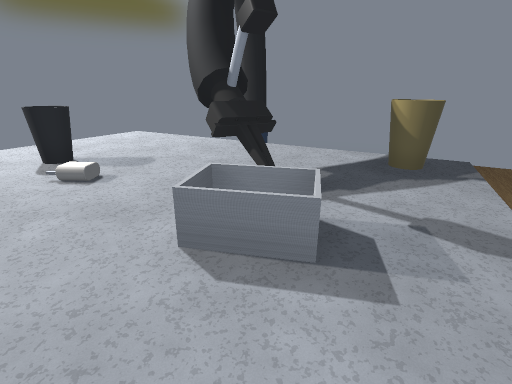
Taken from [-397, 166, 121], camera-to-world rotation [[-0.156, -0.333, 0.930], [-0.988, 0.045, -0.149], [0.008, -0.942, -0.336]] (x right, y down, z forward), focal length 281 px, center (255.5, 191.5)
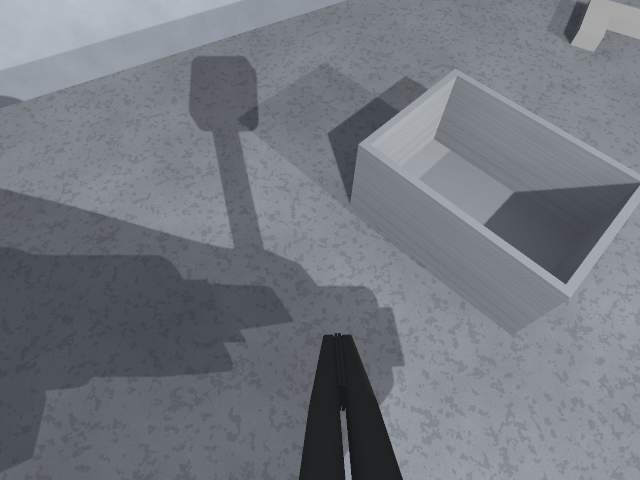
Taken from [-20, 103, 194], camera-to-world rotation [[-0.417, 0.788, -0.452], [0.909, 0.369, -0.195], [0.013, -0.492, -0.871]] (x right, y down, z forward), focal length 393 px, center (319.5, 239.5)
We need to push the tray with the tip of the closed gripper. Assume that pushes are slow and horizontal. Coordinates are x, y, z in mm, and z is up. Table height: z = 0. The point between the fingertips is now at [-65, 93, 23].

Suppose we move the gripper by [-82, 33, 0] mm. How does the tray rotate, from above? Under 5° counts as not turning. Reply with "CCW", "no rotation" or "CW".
no rotation

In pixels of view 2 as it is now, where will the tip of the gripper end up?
[458, 225]
